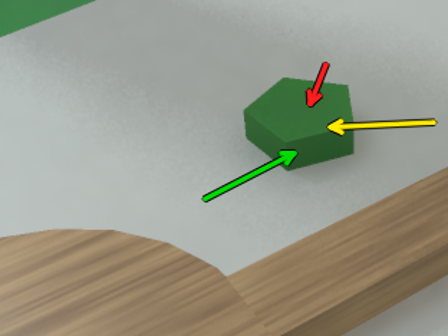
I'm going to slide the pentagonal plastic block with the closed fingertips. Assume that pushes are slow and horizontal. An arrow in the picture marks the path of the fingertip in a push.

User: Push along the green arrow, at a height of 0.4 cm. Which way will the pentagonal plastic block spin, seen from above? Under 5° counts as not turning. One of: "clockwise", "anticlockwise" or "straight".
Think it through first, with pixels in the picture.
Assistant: The push goes from [205, 199] to [294, 153].
In the picture, it goes mostly right.
The center of mass is at [303, 121]. Projected to the push's height, it's at [303, 126].
The push's line passes below the center of mass.
Pushing right, below the center of mass, turns it counterclockwise.
Answer: anticlockwise
